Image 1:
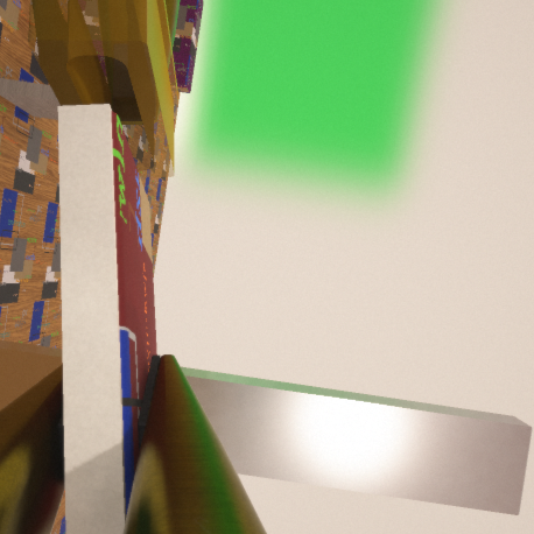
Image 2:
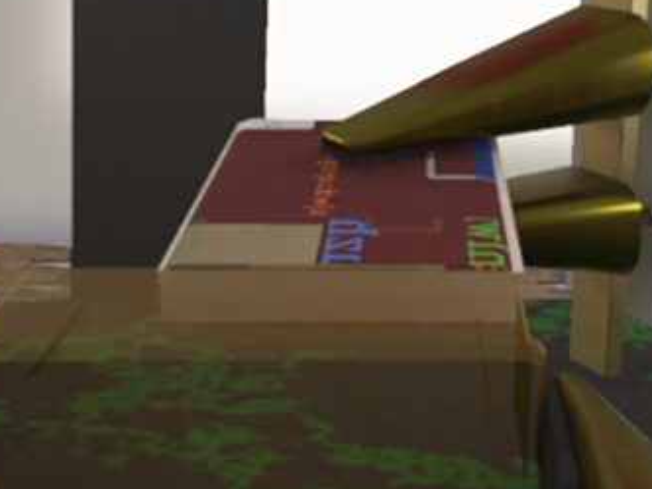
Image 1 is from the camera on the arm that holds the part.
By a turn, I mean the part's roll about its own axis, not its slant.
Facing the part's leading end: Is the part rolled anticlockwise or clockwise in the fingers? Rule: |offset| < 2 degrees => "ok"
ok

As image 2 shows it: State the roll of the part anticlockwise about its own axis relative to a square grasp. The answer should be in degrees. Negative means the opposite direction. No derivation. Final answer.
0
